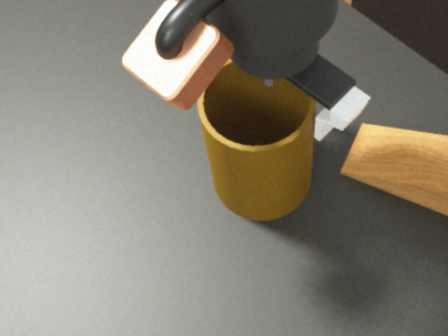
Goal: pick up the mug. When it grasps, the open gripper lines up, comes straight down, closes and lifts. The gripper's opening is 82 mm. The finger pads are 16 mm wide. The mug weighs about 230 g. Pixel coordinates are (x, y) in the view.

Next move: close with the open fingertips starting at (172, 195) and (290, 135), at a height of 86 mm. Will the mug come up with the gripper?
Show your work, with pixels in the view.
Way in: a finger hits the mug at (297, 129).
Answer: No
